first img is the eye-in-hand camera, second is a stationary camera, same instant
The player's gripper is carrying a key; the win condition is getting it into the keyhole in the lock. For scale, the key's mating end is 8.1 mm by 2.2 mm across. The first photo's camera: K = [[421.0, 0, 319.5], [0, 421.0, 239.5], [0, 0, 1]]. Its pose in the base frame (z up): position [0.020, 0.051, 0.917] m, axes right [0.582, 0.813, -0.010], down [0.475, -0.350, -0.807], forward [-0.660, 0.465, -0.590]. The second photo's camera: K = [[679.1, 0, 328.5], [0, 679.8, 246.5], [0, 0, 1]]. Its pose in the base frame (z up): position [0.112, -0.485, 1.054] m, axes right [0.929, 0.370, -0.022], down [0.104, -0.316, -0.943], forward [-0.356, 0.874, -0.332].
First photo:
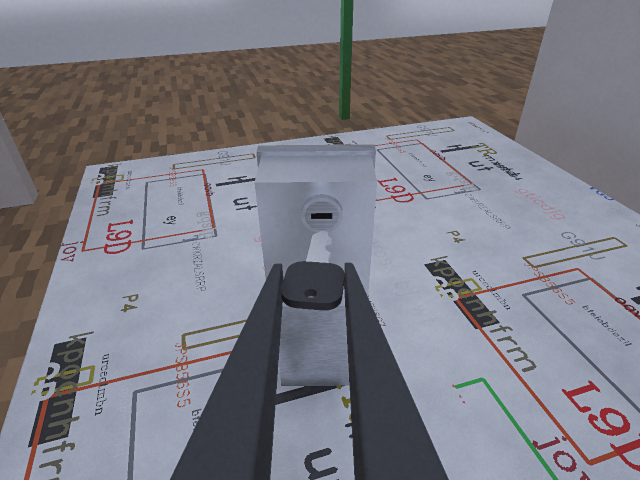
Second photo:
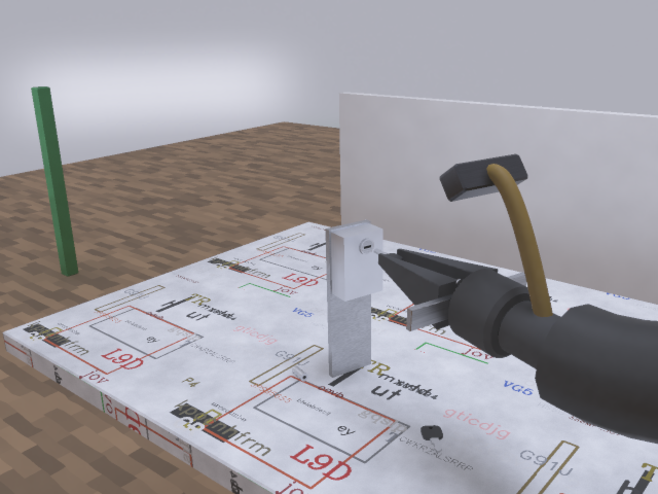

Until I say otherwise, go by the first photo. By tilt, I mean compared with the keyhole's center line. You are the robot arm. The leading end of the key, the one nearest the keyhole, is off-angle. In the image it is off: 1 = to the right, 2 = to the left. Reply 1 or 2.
1
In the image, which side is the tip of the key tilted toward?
Right
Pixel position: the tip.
(324,233)
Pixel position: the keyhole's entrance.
(321,216)
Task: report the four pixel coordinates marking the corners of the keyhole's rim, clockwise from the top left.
(310,213), (332,213), (332,218), (311,219)
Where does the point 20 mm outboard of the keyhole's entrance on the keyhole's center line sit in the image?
(322,245)
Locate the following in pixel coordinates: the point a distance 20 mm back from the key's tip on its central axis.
(317,266)
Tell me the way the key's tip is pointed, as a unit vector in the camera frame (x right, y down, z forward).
[0.13, -0.59, 0.80]
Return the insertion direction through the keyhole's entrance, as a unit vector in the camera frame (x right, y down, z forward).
[0.00, -0.59, 0.81]
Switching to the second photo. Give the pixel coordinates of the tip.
(375,249)
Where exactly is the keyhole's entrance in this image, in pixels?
(367,247)
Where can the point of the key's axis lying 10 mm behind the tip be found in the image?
(380,252)
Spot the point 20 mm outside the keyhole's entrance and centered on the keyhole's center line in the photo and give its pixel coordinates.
(379,252)
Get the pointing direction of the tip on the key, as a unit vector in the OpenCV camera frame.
[-0.43, -0.29, 0.86]
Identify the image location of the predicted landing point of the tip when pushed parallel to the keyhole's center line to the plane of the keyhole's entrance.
(368,246)
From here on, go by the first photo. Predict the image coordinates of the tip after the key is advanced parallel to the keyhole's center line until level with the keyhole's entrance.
(323,214)
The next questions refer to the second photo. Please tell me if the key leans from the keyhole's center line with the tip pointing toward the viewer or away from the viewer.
away
